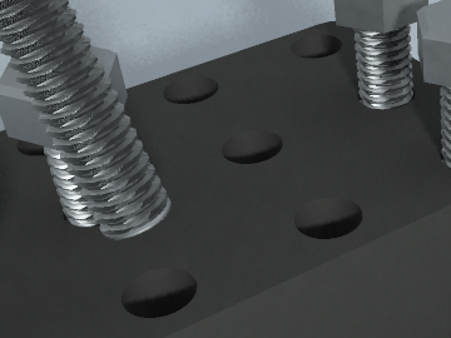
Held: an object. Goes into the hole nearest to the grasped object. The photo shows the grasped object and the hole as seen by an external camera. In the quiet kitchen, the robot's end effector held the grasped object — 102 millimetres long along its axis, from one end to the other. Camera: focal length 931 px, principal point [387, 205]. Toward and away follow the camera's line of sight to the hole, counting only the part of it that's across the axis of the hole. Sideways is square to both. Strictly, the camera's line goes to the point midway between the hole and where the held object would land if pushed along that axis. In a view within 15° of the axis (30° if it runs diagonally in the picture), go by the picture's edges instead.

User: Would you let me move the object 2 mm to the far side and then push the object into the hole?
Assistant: No. That move goes the wrong way. Swing the object's upper end 11.2° right and 9.6° to the near side, pivoting on its tip. Move the object 2 mm to the near side. Then slide it straight in.
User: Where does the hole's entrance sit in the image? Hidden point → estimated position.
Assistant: [159, 292]
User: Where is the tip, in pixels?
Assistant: [137, 219]
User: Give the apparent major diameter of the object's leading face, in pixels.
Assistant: 70 px
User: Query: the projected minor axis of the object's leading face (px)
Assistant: 29 px
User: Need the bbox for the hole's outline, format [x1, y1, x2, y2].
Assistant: [121, 267, 197, 318]
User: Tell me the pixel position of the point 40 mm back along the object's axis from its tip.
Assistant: [47, 48]
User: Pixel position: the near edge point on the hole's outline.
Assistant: [165, 315]
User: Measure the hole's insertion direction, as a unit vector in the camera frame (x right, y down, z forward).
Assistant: [0.05, 0.80, 0.60]
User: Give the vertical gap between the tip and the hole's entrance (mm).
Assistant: 19 mm
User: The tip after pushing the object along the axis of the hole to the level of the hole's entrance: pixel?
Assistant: [156, 287]
